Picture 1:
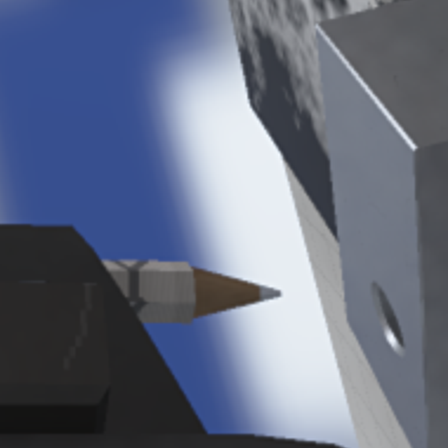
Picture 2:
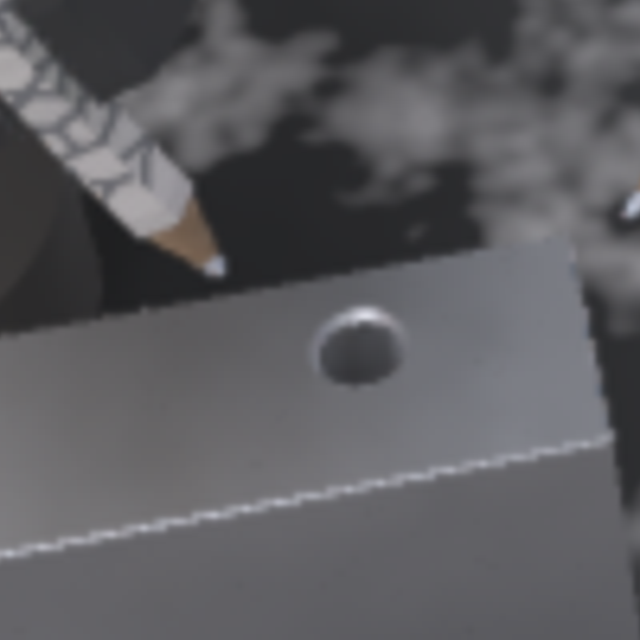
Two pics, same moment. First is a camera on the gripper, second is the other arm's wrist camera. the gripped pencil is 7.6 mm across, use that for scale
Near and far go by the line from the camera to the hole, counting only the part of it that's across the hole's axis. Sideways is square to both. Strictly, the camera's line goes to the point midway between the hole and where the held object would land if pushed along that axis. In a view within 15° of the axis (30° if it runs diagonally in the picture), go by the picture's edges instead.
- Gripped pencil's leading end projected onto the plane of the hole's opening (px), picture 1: (383, 265)
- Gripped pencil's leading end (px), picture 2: (222, 272)
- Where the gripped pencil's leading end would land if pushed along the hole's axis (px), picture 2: (251, 368)
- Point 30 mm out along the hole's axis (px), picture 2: (306, 141)
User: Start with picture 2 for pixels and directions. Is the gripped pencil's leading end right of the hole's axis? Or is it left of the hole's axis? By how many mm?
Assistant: 11 mm left
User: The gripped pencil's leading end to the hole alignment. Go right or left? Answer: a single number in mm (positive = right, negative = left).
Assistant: +11
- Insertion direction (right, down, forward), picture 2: [0.04, 0.61, 0.79]
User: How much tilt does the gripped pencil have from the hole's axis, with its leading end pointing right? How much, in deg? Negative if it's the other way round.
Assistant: +18
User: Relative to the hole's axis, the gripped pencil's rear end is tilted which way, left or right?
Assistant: Left
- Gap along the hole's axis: 15 mm
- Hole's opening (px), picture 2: (359, 348)
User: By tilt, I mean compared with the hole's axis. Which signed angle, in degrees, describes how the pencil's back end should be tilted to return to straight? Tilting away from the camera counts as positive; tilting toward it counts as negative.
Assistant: +3°
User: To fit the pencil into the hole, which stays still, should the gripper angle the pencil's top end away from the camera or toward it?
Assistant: Angle the top end 3 degrees away from the camera.
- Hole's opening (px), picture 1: (387, 318)
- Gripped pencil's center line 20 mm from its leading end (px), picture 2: (115, 158)
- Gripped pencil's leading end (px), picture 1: (281, 293)
